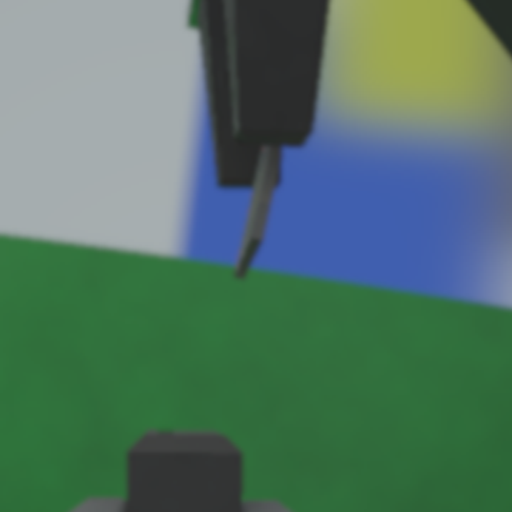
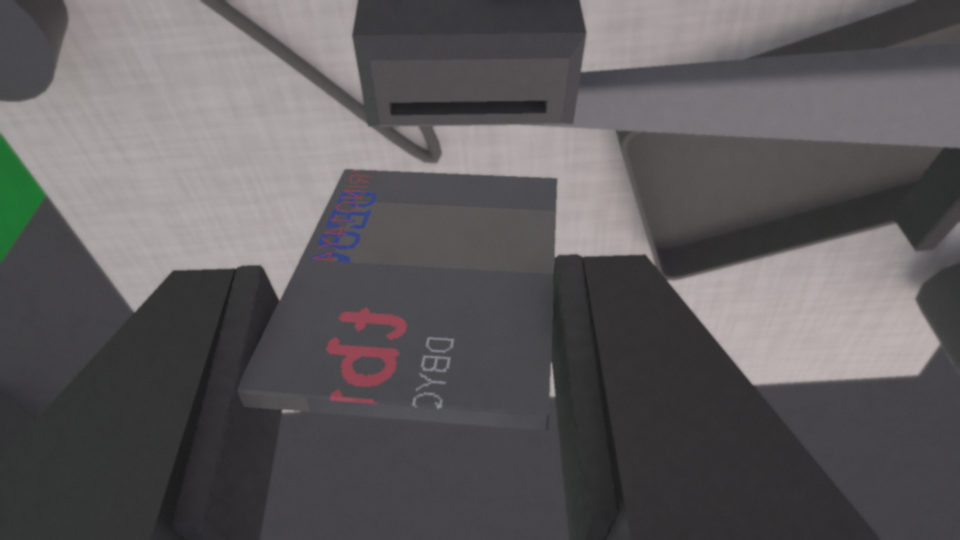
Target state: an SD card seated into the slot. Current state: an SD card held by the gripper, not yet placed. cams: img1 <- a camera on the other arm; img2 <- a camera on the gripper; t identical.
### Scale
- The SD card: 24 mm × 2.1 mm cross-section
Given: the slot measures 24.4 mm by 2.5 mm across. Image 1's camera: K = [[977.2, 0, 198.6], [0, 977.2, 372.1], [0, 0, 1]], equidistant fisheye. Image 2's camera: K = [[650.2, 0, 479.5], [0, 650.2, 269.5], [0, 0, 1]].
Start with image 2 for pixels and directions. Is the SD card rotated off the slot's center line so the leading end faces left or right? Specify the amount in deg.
8° right

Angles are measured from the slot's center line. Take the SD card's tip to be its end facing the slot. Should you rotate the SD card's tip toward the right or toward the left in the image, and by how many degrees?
Toward the left, 8°

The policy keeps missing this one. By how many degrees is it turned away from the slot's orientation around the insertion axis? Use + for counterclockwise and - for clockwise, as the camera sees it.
2°

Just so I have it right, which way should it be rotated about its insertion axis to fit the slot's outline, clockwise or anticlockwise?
Clockwise

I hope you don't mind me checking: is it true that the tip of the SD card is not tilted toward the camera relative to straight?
Yes

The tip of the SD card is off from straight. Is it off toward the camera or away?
away

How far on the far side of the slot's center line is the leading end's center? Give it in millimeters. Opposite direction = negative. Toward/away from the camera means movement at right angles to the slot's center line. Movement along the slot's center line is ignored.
-13.1
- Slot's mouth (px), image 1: (165, 432)
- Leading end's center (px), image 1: (247, 261)
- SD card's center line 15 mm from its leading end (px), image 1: (264, 179)
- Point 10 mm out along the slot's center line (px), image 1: (166, 370)
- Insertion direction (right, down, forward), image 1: [-0.01, 1.00, -0.04]
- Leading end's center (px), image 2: (450, 180)
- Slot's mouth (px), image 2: (468, 108)
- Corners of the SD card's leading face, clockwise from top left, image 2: (345, 167), (557, 176), (556, 192), (347, 183)
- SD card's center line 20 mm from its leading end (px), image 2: (418, 302)
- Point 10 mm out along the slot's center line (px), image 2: (469, 152)
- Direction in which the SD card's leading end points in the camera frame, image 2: [0.11, -0.65, 0.75]
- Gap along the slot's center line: 28.6 mm
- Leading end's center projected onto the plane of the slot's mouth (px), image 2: (451, 33)
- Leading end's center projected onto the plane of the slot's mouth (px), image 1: (245, 433)

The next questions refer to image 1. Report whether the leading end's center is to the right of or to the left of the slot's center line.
Right

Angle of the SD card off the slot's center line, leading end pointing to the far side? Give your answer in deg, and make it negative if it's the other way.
-8

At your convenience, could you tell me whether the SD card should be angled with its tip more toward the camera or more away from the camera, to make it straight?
Away
